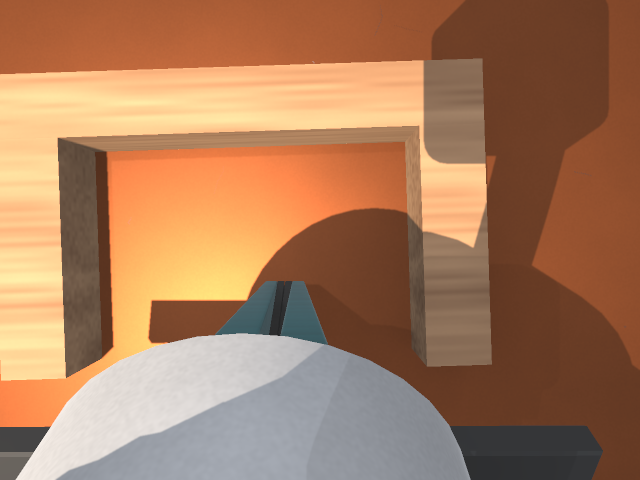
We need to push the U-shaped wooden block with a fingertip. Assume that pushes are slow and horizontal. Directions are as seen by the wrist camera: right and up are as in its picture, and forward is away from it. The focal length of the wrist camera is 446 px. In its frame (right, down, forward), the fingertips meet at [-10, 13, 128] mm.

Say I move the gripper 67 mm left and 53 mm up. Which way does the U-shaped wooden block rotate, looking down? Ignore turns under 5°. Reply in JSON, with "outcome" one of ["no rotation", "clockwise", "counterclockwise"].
{"outcome": "clockwise"}

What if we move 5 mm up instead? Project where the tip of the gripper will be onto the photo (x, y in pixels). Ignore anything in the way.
[285, 270]
